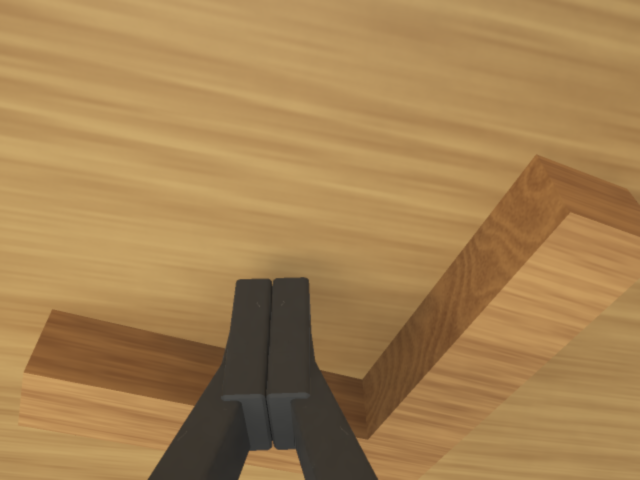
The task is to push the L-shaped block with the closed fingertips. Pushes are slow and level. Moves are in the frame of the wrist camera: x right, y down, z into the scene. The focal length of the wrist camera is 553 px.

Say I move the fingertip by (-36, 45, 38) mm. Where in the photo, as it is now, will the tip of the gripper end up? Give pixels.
(164, 444)

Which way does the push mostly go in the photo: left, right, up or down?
down

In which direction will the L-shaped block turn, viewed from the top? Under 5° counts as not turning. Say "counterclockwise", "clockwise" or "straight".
counterclockwise

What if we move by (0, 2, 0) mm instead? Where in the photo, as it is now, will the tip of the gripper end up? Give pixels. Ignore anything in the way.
(275, 317)

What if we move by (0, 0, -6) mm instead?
(273, 310)

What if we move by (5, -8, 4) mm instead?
(300, 270)
